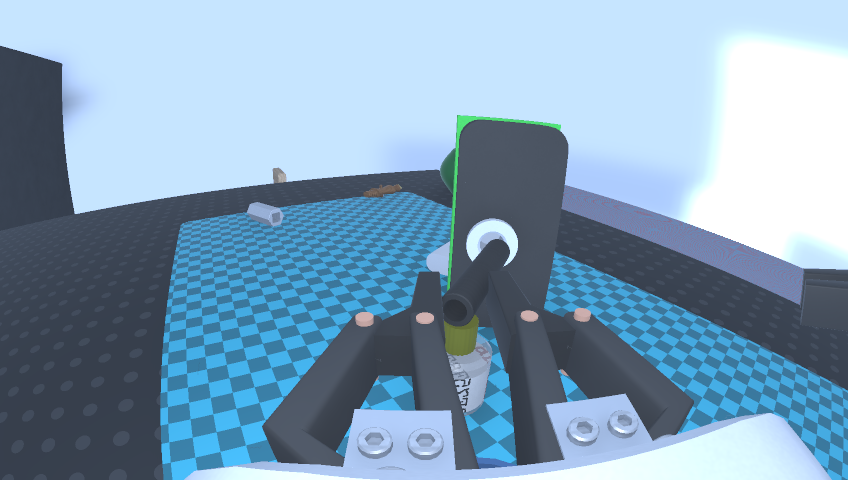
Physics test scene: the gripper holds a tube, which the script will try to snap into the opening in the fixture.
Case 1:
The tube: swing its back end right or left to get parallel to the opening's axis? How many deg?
right, 17 deg

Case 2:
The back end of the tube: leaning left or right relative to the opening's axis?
left

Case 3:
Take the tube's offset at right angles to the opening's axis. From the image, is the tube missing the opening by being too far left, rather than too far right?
No

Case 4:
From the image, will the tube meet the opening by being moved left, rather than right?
Yes

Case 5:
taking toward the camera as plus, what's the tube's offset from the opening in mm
+4.2 mm

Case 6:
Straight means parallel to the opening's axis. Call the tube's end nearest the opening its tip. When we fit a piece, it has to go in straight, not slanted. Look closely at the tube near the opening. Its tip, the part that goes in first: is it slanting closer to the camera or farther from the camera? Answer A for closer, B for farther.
B
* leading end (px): (497, 251)
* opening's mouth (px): (492, 245)
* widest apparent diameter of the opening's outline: 25 px
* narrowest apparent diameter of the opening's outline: 23 px
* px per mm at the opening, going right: 2.0
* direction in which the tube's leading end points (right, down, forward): [0.40, -0.28, 0.87]
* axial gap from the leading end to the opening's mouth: 18.7 mm
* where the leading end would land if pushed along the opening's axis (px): (493, 236)
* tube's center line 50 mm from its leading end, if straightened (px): (514, 310)
